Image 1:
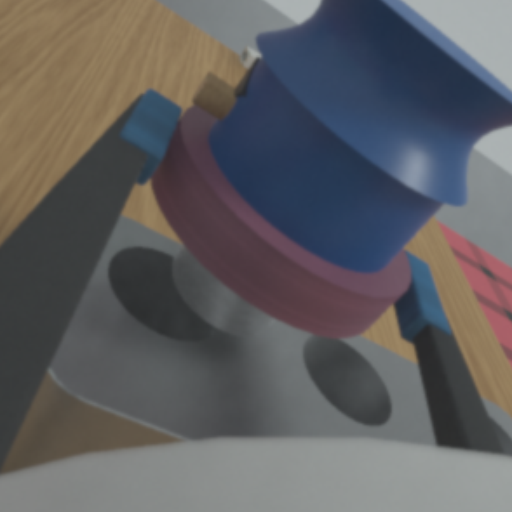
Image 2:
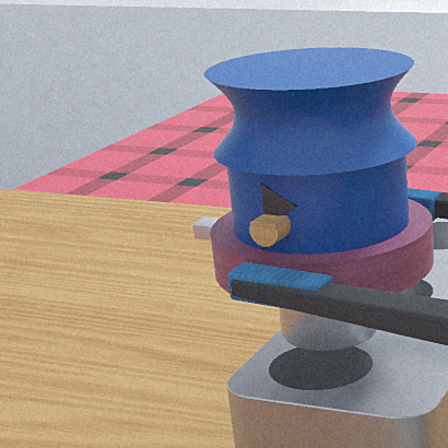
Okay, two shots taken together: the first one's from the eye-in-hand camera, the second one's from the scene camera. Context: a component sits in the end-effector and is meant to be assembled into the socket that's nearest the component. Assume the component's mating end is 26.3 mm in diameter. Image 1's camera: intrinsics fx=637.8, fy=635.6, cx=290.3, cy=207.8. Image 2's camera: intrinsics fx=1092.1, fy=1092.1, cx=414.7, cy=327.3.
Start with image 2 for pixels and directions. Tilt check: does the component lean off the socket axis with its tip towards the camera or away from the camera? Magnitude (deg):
0°
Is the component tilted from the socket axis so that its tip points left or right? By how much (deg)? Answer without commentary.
0°
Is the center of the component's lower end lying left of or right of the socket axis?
right
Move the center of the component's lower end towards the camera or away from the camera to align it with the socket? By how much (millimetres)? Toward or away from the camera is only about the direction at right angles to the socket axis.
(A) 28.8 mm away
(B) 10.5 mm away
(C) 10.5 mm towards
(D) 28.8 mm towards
C
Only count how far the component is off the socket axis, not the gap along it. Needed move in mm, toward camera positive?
10.5 mm
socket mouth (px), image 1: (166, 291)
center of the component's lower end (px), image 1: (221, 292)
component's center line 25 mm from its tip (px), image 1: (286, 212)
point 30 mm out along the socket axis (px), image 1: (241, 190)
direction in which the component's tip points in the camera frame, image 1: [-0.58, 0.72, 0.37]
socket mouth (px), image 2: (320, 365)
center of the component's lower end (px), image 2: (330, 330)
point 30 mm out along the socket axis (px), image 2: (311, 259)
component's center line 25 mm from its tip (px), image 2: (323, 243)
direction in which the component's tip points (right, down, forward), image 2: [0.04, 0.91, 0.42]
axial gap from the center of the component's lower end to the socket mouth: 5.1 mm
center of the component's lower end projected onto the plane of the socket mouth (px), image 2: (331, 347)
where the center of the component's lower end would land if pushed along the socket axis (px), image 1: (209, 307)
